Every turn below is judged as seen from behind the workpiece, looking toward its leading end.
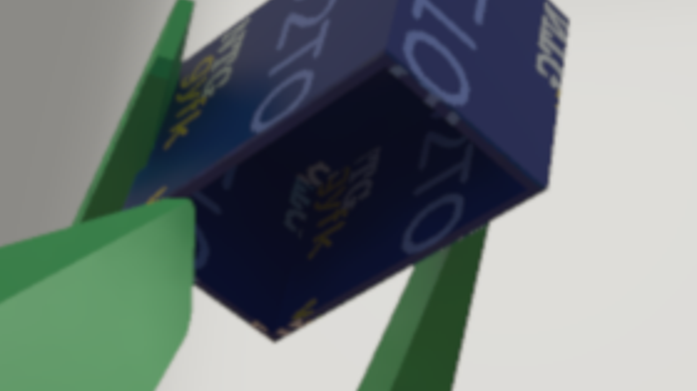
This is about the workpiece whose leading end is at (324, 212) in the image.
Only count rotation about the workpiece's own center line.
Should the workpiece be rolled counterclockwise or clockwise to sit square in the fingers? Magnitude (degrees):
Clockwise, 30 deg
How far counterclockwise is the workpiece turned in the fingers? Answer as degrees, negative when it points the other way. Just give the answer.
30
